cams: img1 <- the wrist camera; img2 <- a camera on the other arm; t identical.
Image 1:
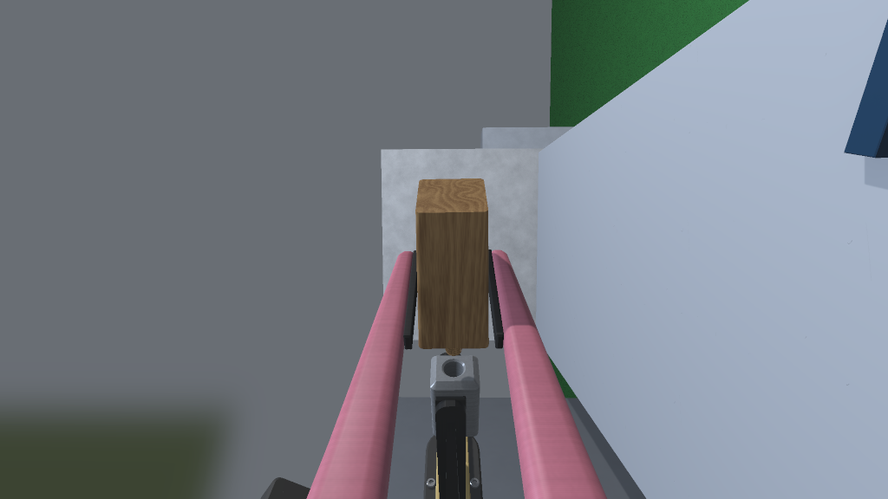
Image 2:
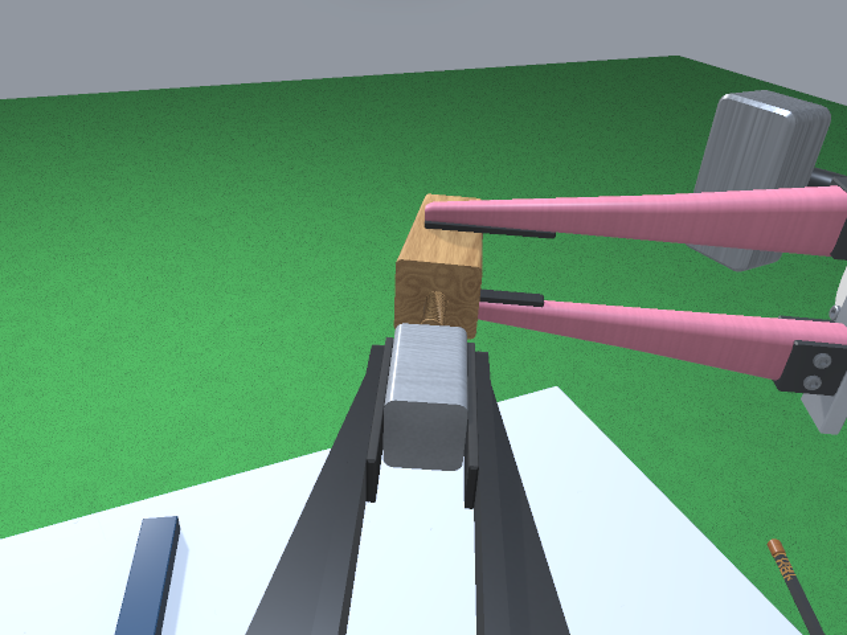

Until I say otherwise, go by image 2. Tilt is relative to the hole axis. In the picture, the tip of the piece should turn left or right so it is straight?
right
